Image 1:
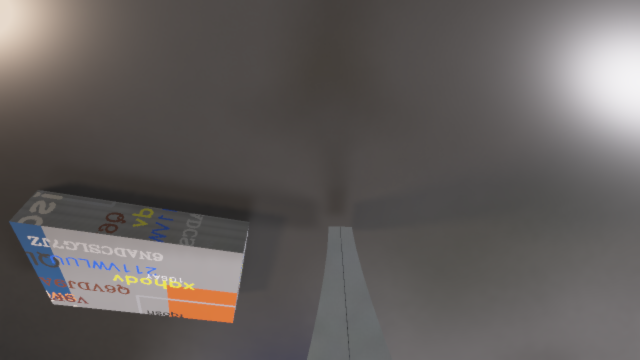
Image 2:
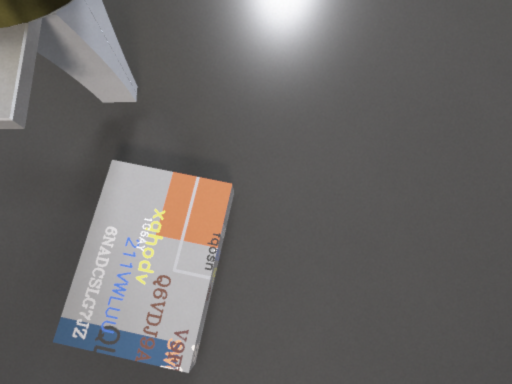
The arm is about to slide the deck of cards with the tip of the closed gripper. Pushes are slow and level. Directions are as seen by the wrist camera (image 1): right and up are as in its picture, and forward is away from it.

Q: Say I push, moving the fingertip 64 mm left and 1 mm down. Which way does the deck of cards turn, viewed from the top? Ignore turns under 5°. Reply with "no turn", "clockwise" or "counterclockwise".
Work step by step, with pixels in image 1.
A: The push goes from [338, 238] to [186, 240].
In image 1, it goes mostly left.
The center of mass is at [147, 264].
The push's line passes above the center of mass.
Pushing left, above the center of mass, turns it counterclockwise.
Answer: counterclockwise

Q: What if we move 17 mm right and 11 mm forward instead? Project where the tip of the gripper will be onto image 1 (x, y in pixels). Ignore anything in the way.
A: [375, 234]
